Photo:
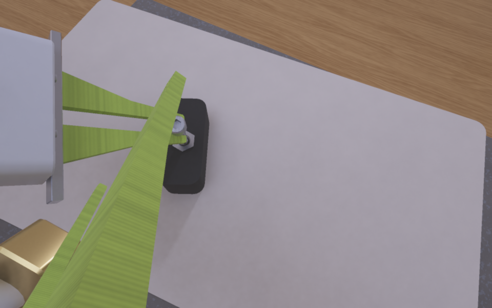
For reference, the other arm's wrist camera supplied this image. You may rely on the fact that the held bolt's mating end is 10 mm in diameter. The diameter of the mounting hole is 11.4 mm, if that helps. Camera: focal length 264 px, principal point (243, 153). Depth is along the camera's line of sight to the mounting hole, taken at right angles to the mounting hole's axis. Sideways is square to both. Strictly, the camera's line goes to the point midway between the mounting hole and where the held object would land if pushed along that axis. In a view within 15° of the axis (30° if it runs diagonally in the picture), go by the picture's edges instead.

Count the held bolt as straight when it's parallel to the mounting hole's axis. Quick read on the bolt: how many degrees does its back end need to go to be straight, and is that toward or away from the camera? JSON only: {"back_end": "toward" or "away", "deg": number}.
{"back_end": "away", "deg": 13}

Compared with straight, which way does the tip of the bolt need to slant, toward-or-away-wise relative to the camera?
Toward the camera

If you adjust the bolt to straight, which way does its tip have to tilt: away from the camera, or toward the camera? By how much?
Toward the camera, 13 degrees

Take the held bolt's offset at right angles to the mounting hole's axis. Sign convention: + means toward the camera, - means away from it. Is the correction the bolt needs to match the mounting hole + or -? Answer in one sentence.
The correction is -.

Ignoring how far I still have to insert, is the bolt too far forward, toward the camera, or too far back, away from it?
It's too far forward.

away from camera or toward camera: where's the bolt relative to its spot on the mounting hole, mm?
toward camera, 1.8 mm
